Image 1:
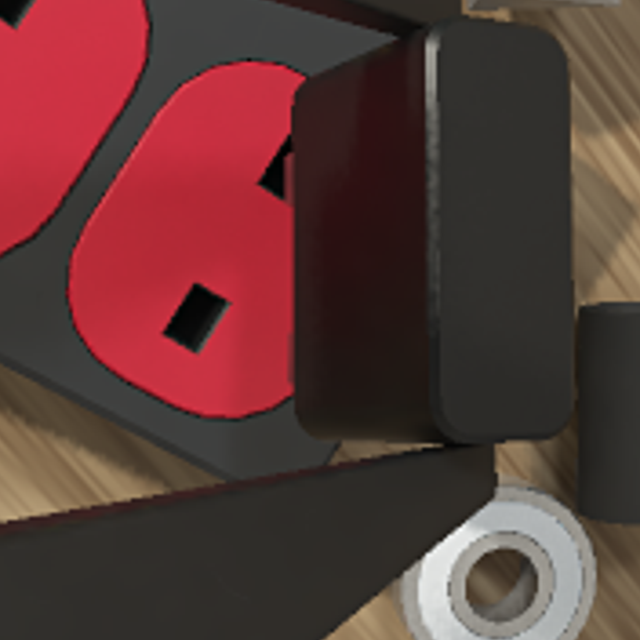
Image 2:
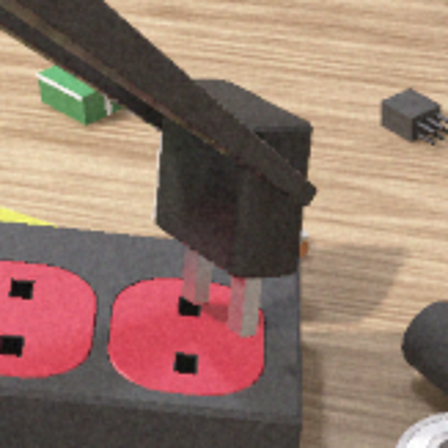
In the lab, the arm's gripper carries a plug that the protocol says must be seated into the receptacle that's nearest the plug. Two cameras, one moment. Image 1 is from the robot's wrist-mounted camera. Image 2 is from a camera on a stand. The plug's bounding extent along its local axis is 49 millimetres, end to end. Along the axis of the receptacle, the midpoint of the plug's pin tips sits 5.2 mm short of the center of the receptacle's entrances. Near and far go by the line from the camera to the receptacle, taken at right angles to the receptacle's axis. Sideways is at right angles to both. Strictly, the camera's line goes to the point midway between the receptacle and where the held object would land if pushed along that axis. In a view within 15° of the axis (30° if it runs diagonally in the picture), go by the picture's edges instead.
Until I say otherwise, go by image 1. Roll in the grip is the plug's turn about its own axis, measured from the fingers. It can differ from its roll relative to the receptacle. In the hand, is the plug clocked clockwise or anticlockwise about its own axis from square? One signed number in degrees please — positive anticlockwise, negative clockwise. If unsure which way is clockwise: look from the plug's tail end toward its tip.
-4
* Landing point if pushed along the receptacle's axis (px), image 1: (287, 263)
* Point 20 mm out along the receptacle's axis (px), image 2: (196, 261)
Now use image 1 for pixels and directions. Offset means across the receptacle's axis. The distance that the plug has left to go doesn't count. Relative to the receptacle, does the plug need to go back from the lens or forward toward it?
Forward toward the lens, 6.3 mm.
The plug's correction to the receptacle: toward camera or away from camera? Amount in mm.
Toward camera, 6.3 mm.
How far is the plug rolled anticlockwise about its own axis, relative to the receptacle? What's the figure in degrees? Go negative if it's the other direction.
28
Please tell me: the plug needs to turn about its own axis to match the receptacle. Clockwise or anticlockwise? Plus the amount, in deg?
Clockwise, 28°
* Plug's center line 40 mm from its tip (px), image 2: (233, 143)
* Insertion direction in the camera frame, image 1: [-0.46, -0.19, 0.87]
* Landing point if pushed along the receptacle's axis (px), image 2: (215, 335)
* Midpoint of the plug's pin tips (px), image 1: (300, 270)
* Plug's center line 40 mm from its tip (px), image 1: (459, 238)
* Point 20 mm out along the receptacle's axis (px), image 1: (290, 270)
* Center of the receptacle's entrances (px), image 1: (244, 243)
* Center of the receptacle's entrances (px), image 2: (187, 334)
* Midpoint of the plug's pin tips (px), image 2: (217, 316)
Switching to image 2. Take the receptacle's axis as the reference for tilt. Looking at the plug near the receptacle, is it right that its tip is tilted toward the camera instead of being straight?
Yes
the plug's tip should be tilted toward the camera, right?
no
